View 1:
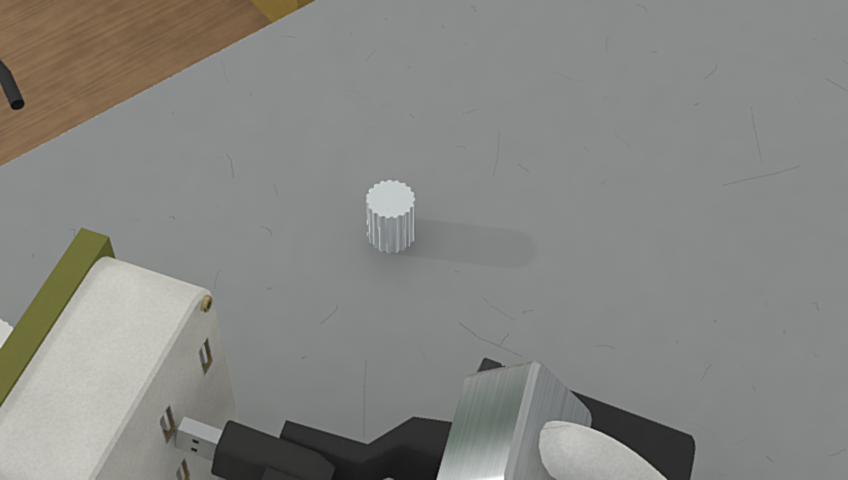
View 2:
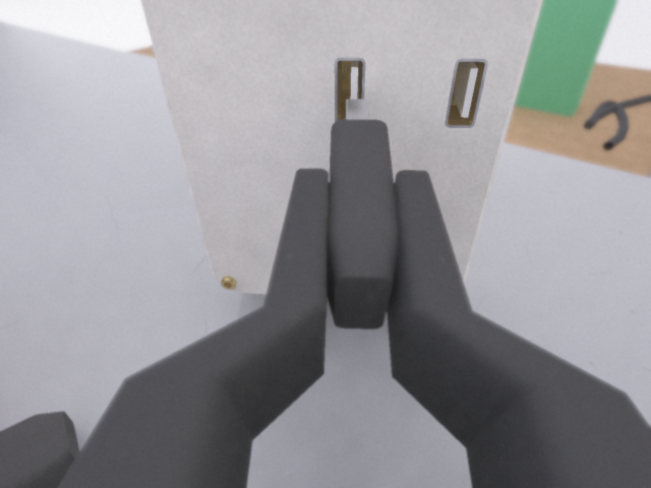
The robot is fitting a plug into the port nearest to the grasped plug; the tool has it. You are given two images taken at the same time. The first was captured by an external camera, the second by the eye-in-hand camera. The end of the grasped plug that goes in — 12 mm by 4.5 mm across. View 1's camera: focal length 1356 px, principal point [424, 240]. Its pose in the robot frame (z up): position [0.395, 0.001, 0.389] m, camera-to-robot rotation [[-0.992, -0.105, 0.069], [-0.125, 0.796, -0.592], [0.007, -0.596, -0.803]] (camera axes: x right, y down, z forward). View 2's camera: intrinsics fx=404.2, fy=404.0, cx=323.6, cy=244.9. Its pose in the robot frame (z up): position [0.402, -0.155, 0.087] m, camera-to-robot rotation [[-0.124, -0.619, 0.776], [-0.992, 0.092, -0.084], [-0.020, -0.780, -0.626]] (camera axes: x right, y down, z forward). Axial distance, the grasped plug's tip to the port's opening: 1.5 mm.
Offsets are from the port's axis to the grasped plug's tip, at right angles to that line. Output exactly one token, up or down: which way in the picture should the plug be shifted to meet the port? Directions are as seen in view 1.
up

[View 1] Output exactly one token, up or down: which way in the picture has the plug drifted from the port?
down

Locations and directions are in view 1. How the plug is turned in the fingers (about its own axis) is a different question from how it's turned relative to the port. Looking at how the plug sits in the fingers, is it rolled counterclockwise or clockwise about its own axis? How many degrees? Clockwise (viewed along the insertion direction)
0 degrees
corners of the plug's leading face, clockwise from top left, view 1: [183, 415], [180, 434], [174, 447], [176, 429]
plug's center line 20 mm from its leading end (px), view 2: [357, 188]
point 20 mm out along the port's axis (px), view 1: [233, 447]
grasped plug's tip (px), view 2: [355, 124]
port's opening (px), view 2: [349, 92]
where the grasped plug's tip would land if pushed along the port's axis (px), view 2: [356, 121]

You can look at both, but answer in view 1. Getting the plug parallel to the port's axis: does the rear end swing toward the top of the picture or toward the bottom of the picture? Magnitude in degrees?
up, 1 degree

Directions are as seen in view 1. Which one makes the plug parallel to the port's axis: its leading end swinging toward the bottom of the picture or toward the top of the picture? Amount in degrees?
down, 1 degree
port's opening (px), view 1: [168, 424]
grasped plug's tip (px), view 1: [178, 431]

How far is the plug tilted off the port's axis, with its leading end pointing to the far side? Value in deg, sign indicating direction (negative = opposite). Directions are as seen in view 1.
-13

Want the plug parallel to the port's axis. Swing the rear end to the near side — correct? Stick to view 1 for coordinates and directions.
yes
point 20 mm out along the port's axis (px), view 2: [341, 132]
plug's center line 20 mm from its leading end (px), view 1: [246, 456]

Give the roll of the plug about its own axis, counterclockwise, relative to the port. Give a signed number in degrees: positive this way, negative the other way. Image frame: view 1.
-2

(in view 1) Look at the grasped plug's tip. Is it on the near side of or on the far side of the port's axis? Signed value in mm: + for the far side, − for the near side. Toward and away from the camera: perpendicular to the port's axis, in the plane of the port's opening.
6.2

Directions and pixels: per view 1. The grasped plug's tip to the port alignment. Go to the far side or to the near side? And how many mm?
near side, 6.2 mm
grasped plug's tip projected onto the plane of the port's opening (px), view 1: [173, 429]

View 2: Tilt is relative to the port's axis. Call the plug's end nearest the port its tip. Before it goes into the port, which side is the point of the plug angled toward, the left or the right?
It's angled toward the left.

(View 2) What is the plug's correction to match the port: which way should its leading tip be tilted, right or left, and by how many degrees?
Right, 6 degrees
